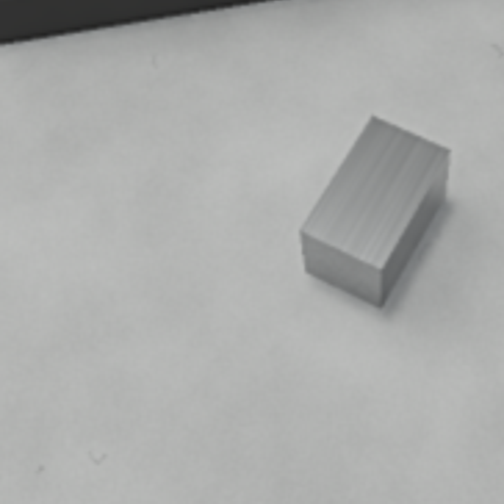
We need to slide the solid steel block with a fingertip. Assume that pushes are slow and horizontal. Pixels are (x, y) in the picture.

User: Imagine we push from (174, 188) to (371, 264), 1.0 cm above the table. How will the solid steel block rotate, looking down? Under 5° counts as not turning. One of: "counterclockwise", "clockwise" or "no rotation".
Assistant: counterclockwise
